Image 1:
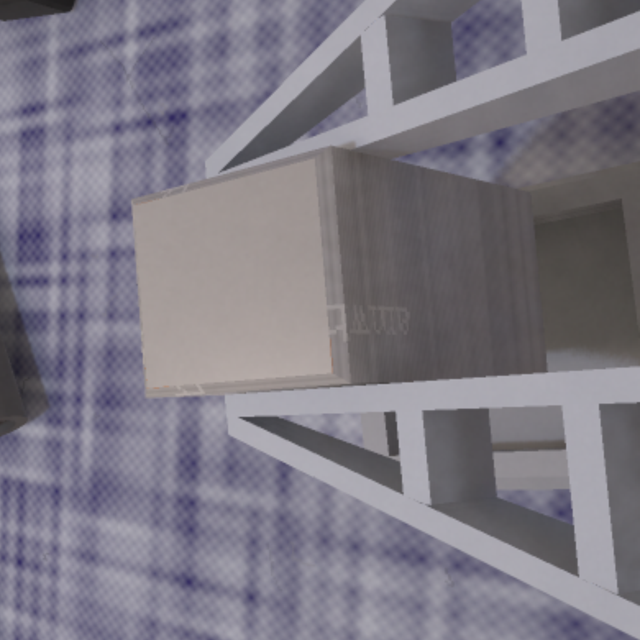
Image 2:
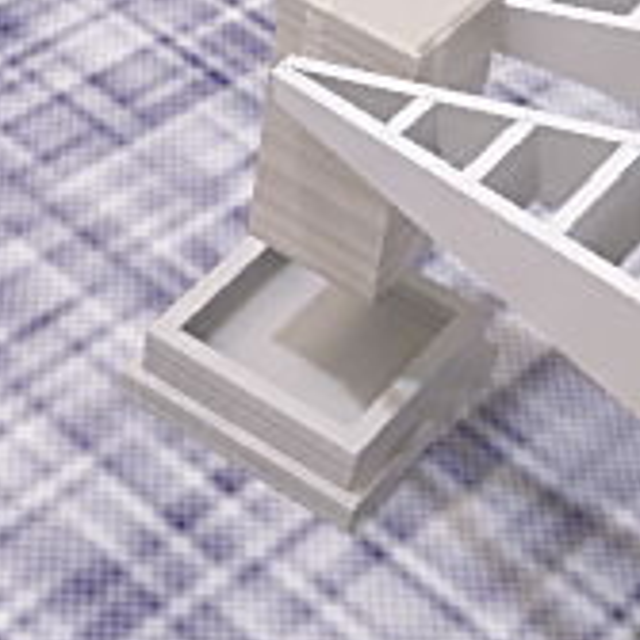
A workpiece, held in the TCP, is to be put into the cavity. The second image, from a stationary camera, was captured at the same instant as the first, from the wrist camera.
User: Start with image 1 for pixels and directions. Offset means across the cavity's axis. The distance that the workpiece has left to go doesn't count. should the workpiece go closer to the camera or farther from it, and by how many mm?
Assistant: closer to the camera, 1.1 mm
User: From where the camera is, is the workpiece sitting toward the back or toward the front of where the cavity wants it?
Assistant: back
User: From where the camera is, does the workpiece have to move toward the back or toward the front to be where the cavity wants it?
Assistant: front
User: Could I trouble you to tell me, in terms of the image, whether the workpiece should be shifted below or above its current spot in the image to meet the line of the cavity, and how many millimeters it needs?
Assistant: Below, 4.3 mm
